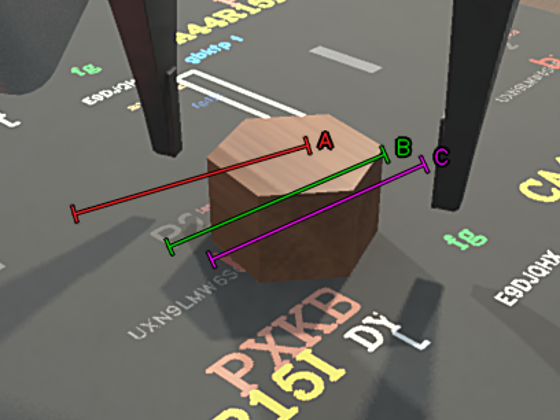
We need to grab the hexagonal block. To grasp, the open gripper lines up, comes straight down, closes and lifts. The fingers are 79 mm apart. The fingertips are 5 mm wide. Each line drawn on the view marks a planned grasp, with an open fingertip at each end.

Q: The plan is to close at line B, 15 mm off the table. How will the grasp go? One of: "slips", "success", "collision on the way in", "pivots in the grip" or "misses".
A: success
